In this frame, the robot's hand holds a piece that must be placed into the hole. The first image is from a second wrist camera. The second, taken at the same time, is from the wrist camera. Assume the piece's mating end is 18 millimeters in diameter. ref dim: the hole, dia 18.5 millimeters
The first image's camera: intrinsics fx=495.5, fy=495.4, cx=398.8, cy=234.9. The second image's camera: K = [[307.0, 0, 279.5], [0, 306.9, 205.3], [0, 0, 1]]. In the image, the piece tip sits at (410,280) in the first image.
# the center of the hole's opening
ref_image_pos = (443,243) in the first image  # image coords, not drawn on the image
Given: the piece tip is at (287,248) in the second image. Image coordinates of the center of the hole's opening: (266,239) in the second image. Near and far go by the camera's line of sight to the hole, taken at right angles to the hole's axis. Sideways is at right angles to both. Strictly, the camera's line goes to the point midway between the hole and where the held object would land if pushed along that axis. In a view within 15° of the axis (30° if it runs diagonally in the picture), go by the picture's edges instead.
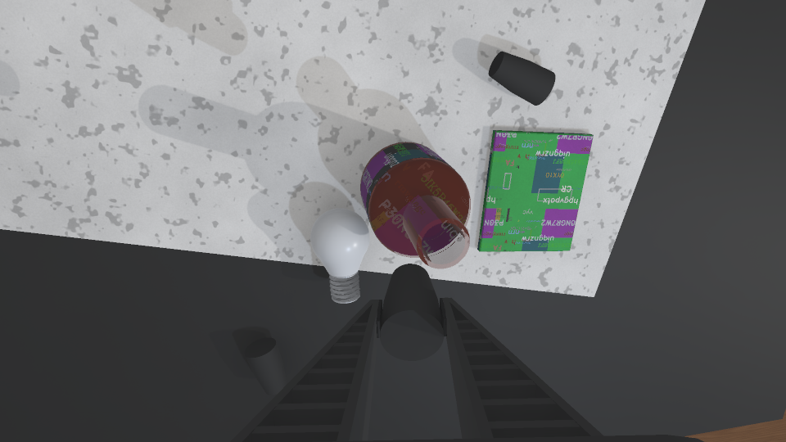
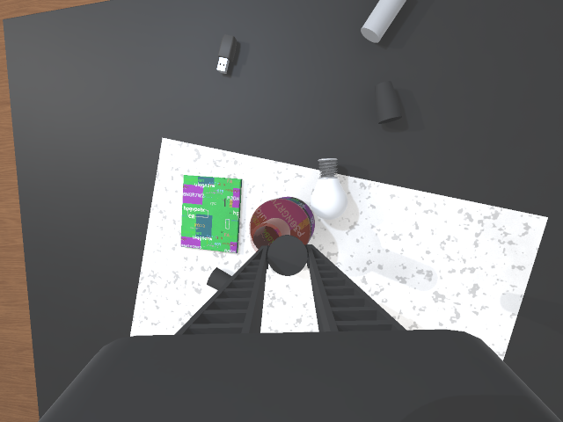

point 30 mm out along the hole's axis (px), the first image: (465,275)
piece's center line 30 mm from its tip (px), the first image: (411,335)
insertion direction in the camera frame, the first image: [-0.17, -0.36, 0.92]
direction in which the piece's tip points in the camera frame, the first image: [0.00, -0.46, 0.89]
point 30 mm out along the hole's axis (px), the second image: (253,248)
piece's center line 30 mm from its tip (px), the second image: (287,255)
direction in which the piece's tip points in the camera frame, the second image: [0.02, 0.03, 1.00]
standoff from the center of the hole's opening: 28.8 mm
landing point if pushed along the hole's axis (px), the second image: (294,239)
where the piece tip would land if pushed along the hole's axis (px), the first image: (396,248)
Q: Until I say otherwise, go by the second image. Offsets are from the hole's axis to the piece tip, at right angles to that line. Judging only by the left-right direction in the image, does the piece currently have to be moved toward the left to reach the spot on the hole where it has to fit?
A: Yes
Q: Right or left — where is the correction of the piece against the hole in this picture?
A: Left
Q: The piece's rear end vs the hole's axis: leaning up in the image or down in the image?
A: up
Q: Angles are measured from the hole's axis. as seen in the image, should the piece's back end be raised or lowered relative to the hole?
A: it should be lowered.
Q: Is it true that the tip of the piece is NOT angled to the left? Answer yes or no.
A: no
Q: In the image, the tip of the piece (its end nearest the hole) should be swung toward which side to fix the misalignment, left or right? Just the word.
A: right
